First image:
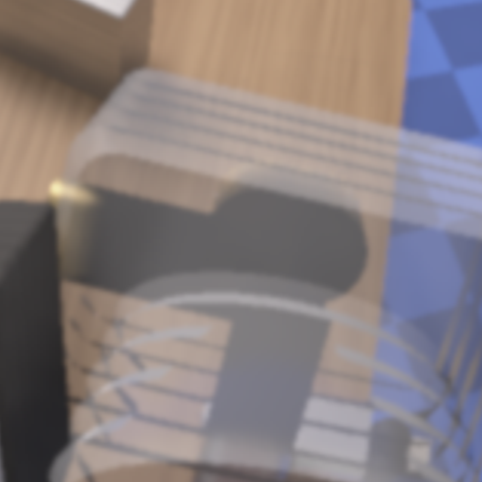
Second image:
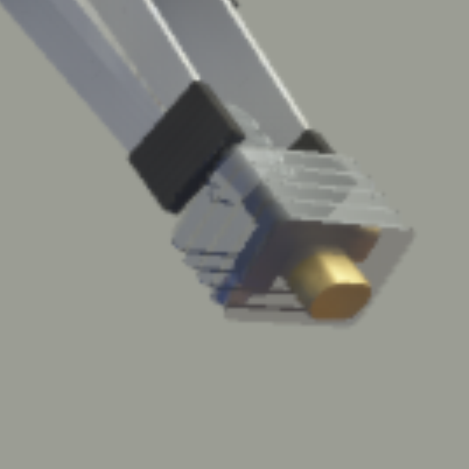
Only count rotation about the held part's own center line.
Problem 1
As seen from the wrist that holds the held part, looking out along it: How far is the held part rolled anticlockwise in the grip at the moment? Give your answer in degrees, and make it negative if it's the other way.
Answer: -13.0

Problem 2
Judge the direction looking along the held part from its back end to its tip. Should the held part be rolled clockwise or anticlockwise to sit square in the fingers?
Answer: Anticlockwise

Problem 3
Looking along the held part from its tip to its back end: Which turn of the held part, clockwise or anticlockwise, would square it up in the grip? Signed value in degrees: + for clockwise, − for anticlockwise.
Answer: 13.0

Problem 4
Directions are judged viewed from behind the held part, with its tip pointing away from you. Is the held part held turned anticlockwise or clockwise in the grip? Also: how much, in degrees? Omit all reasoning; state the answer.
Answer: Clockwise, 13.0°
